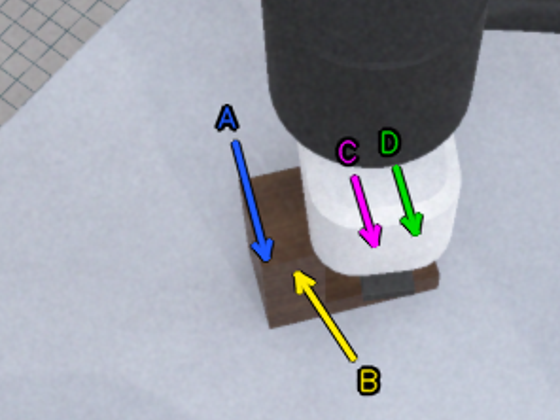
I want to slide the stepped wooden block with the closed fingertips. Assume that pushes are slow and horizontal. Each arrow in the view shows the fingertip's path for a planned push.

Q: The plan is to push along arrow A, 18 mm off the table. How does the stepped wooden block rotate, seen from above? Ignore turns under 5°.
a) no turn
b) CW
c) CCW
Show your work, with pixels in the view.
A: The push goes from [235, 143] to [266, 257].
In the view, it goes mostly down.
The center of mass is at [311, 252]. Projected to the push's height, it's at [311, 259].
The push's line passes left of the center of mass.
Pushing down, left of the center of mass, turns it counterclockwise.
Answer: c
